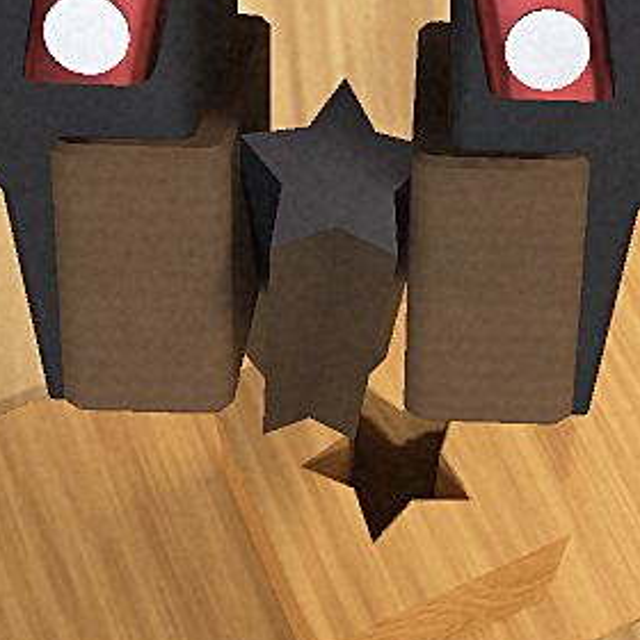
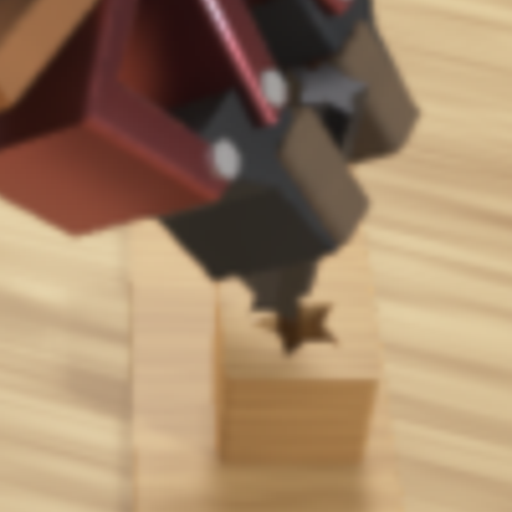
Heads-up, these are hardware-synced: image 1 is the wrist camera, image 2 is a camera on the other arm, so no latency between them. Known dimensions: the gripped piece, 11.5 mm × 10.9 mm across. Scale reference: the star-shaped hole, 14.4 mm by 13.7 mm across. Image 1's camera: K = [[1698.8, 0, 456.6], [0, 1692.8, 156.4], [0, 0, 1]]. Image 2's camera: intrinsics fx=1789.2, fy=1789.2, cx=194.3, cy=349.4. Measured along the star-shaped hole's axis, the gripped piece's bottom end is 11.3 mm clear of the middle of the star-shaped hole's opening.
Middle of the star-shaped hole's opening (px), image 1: (391, 455)
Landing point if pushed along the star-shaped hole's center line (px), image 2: (268, 344)
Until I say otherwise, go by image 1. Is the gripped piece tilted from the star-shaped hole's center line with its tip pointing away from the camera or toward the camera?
Away
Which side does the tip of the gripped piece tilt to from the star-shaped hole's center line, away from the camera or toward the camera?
Away
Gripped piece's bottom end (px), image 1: (312, 376)
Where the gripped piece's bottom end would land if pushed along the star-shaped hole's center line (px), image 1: (315, 425)
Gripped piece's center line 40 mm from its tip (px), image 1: (338, 180)
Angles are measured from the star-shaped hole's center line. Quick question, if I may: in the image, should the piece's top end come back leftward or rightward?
It should come back 3° leftward.
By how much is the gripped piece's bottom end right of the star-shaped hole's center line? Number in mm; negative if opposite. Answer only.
-6.4
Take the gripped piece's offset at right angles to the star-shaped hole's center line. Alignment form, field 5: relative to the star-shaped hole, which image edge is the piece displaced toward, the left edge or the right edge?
Left edge
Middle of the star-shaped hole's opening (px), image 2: (298, 322)
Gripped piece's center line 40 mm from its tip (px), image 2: (326, 92)
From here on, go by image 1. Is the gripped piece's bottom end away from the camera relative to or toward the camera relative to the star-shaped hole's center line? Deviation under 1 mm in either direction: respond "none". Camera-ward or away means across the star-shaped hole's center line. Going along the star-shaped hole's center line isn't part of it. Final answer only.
Away
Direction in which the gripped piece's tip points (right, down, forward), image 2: [-0.15, 0.68, 0.72]
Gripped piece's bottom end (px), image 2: (274, 295)
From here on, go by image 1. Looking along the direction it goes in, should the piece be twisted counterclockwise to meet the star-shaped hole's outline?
Yes.
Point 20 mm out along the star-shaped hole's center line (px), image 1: (396, 367)
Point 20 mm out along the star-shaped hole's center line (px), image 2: (309, 233)
